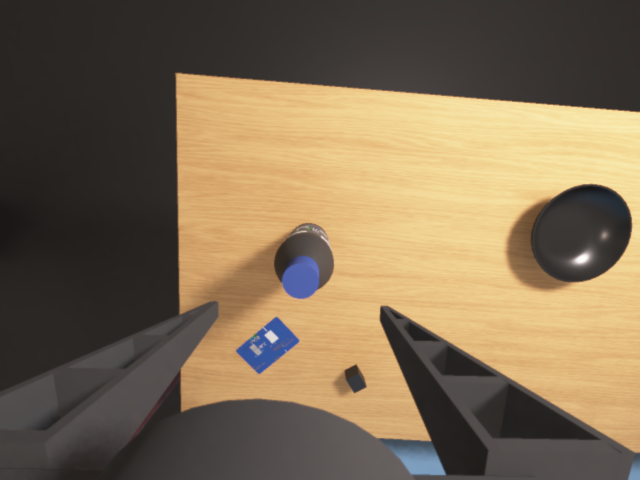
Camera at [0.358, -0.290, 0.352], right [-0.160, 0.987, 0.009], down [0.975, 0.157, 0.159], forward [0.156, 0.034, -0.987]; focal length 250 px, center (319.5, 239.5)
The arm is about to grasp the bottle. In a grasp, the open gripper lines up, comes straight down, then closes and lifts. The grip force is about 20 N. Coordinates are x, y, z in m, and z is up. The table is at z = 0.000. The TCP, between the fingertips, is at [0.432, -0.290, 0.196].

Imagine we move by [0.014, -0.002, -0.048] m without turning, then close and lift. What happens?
The fingers miss it, and close on air.
